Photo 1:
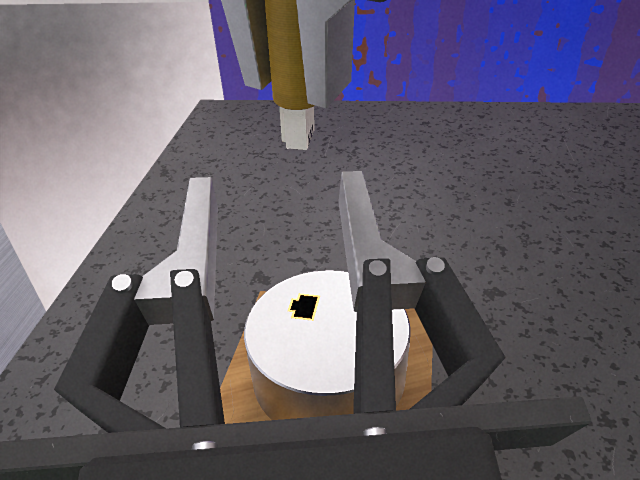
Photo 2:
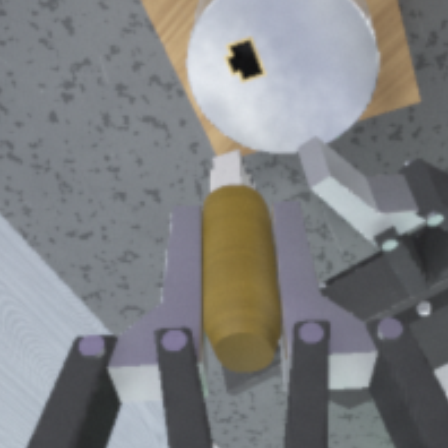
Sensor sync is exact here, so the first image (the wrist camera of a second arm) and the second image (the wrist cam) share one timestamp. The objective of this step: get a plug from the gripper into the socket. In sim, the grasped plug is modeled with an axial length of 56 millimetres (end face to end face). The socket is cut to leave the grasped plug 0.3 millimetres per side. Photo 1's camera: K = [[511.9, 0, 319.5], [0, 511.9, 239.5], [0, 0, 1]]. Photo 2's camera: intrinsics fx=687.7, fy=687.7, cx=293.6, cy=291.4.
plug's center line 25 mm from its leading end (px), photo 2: [238, 241]
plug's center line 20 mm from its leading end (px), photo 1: [298, 80]
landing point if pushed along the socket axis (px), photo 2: [244, 45]
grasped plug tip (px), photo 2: [234, 171]
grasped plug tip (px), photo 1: [300, 139]
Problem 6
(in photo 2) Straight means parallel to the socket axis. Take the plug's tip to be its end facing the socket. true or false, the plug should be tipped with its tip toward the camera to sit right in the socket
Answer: false
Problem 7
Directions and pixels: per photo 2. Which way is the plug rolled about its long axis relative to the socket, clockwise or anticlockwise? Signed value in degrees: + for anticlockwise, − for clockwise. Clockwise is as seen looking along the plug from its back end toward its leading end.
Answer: 0
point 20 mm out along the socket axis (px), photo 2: [244, 90]
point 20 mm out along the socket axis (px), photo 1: [303, 268]
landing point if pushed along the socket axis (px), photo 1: [311, 298]
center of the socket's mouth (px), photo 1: [305, 306]
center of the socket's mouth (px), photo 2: [246, 60]
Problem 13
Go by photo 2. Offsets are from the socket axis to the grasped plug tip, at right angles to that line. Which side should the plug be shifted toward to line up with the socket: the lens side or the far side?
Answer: the far side
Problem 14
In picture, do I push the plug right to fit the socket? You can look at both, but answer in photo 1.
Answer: No
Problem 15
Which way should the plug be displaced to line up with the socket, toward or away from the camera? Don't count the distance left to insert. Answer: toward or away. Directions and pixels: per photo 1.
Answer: toward
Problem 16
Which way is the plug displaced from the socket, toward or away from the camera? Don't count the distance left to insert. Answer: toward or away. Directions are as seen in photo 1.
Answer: away
